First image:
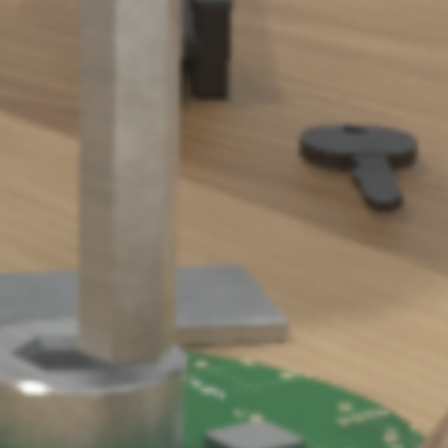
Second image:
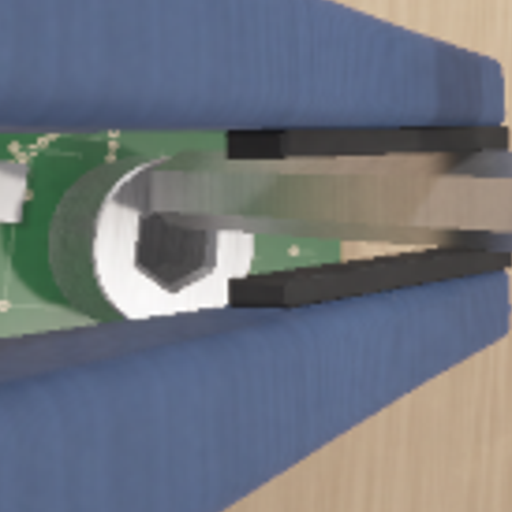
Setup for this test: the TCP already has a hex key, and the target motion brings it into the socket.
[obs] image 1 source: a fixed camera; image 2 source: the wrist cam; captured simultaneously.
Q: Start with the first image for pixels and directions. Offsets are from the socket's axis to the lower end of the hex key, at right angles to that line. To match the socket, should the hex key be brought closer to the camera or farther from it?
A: Farther

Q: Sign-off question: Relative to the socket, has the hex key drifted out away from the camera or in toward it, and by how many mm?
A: In toward the camera, 4.8 mm

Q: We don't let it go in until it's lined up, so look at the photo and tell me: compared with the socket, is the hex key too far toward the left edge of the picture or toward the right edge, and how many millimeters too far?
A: Toward the right edge, 5.1 mm
